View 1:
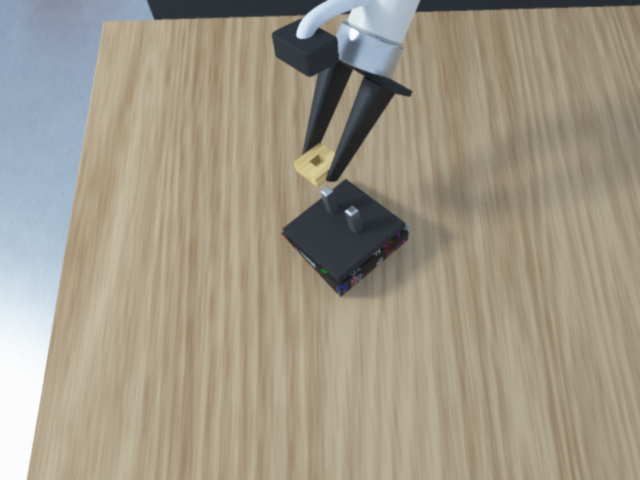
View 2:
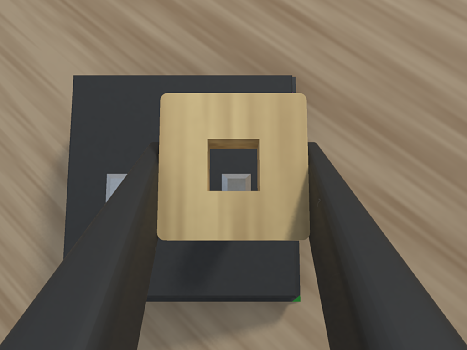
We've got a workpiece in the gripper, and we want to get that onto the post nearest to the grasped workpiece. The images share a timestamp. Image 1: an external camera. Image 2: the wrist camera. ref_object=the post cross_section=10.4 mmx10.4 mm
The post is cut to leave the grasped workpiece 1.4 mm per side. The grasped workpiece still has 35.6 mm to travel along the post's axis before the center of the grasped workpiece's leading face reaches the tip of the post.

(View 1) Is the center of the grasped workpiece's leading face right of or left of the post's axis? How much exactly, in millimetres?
0.5 mm right

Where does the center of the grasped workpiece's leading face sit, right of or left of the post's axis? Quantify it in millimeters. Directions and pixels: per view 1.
0.5 mm right

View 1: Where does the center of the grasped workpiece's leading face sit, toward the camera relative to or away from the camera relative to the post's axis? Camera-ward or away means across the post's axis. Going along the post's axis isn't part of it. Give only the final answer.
toward

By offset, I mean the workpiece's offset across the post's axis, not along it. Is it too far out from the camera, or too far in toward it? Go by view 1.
Too far in toward the camera, 0.9 mm.

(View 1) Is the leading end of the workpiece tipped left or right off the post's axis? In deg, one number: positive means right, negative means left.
0
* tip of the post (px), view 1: (326, 190)
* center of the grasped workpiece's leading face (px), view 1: (320, 168)
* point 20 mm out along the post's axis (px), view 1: (322, 178)
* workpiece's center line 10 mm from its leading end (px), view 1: (318, 162)
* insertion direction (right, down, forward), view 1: [0.21, 0.58, 0.79]
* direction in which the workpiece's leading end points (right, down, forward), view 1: [0.21, 0.58, 0.79]
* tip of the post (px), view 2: (236, 187)
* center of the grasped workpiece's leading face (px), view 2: (233, 172)
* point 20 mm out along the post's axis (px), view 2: (236, 179)
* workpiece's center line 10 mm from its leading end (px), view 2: (233, 166)
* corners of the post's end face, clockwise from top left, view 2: (227, 178), (245, 178), (245, 196), (227, 196)
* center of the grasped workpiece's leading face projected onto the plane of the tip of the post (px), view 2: (233, 187)
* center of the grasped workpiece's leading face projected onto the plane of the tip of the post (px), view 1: (327, 190)
